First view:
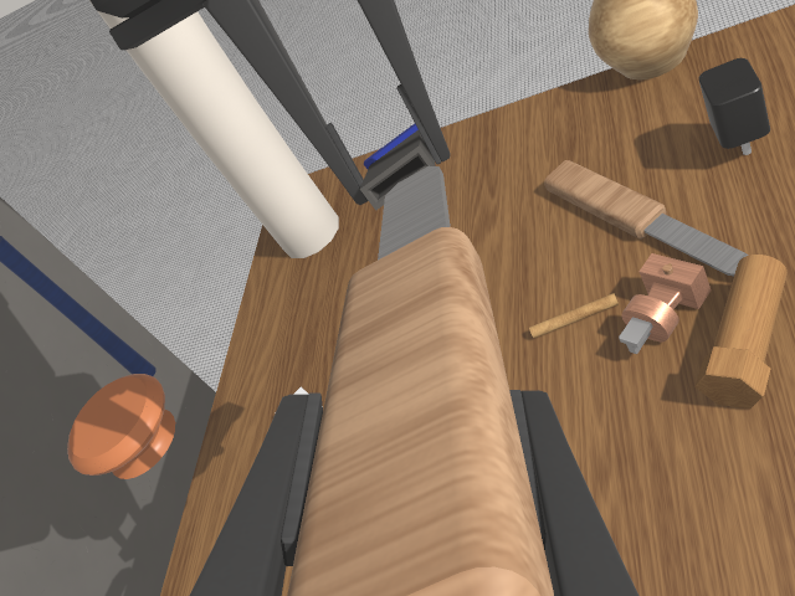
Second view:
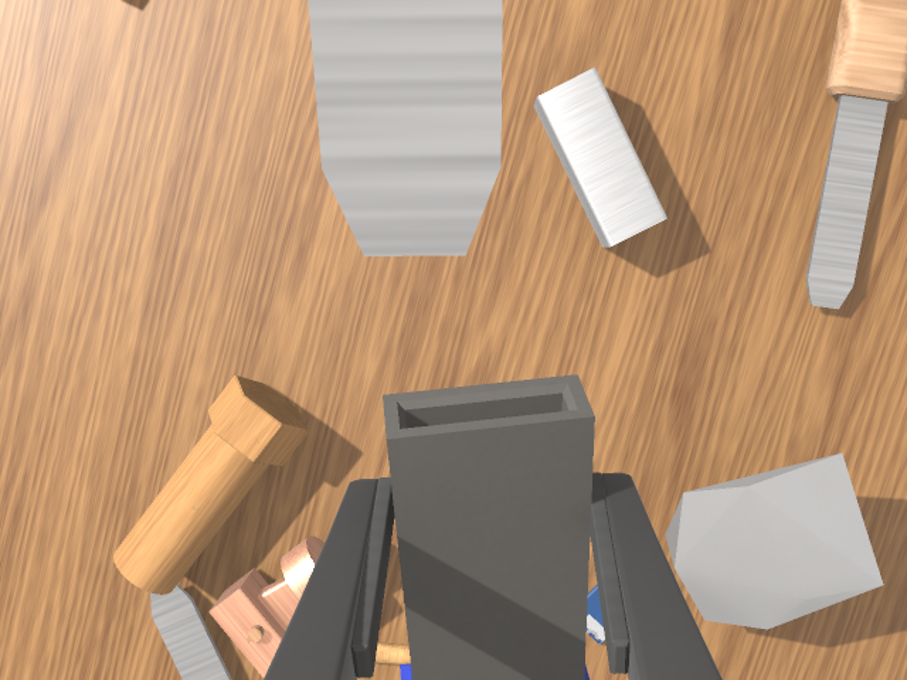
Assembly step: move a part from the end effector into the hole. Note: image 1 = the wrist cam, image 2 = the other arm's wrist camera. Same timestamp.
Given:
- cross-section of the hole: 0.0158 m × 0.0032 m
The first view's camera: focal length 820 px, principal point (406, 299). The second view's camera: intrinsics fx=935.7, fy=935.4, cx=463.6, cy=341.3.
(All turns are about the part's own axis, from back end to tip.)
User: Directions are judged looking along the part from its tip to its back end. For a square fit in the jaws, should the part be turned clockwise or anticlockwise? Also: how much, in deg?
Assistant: anticlockwise, 28°
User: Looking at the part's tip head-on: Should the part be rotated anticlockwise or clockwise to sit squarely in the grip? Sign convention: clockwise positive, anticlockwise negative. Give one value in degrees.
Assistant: -28
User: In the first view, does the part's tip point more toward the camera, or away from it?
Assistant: away
